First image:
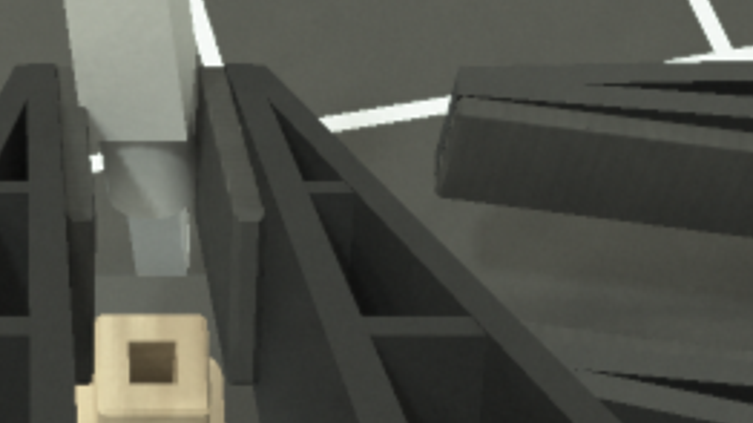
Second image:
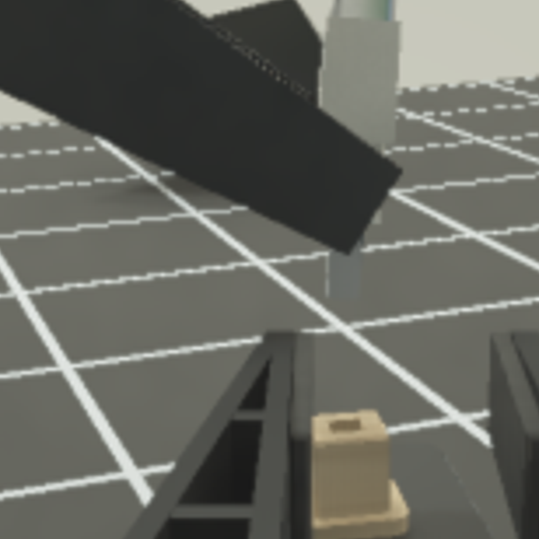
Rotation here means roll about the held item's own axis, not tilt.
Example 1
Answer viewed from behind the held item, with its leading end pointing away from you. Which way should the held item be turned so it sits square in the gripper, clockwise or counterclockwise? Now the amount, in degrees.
7° counterclockwise
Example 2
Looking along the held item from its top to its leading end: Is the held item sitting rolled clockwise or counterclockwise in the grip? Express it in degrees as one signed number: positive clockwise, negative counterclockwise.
7
